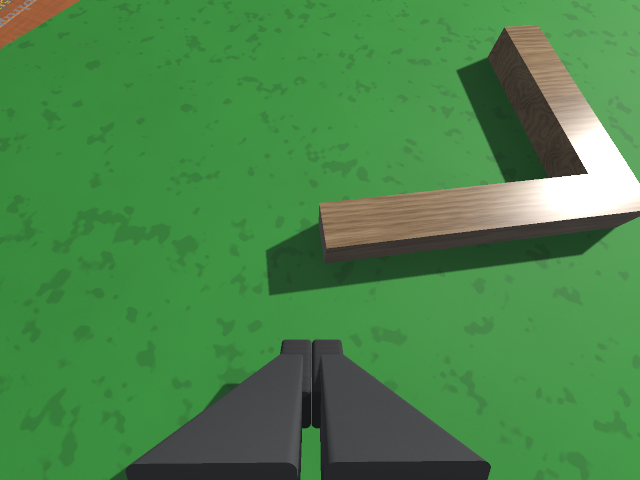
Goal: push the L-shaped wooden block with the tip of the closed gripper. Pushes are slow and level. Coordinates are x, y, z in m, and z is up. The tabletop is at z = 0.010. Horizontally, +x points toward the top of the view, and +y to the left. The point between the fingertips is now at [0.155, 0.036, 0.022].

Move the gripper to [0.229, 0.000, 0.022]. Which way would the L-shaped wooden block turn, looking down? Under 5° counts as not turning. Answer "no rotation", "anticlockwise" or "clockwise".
clockwise
